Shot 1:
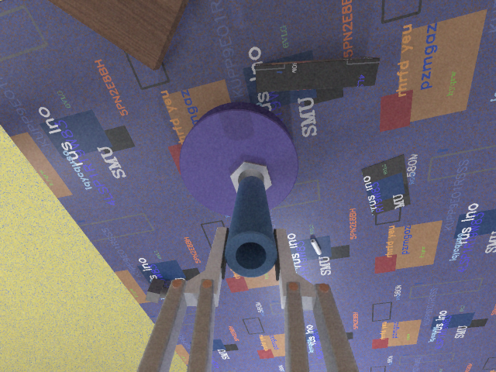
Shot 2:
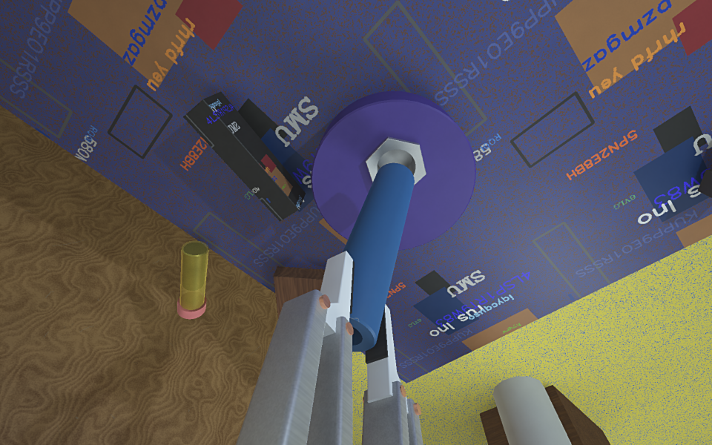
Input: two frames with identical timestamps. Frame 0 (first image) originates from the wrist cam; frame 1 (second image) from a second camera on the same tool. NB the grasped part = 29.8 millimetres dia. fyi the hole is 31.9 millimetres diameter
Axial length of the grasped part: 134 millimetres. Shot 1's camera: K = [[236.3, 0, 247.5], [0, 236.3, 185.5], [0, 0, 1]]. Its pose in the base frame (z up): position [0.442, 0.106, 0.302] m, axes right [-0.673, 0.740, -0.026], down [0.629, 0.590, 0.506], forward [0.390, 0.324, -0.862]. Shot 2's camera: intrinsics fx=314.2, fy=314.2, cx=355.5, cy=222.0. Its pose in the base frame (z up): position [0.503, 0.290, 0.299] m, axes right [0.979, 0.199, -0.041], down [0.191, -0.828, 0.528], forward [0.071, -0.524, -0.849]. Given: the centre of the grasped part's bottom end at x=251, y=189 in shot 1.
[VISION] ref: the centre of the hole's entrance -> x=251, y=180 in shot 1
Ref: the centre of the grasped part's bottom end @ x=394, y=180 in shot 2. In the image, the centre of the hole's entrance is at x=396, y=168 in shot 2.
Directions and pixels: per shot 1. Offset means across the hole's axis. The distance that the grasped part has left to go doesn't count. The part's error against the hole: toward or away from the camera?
Toward

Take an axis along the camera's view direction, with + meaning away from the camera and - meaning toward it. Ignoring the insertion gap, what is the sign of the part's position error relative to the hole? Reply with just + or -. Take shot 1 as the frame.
-

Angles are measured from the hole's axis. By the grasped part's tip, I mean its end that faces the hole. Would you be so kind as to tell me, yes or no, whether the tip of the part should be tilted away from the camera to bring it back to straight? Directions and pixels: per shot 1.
No
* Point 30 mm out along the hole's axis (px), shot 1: x=250, y=194
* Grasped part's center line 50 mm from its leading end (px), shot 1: x=251, y=204
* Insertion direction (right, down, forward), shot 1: [0.03, -0.51, 0.86]
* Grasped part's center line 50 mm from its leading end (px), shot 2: x=381, y=220
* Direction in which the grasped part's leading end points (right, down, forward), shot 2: [0.26, -0.61, 0.75]
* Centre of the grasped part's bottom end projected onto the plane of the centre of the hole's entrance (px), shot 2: x=393, y=168
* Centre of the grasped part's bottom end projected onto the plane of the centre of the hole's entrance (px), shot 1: x=251, y=178

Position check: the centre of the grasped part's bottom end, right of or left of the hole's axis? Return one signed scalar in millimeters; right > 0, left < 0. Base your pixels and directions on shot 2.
-2.7

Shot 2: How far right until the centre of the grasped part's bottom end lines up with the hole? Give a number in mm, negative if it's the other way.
2.7

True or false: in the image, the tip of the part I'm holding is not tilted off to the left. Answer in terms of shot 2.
True

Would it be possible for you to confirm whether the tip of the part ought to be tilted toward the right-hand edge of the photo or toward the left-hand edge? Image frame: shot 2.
It ought to be tilted toward the left-hand edge.

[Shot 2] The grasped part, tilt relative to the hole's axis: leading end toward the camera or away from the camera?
Toward

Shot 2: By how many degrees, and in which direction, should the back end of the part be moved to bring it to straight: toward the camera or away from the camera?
4°, toward the camera
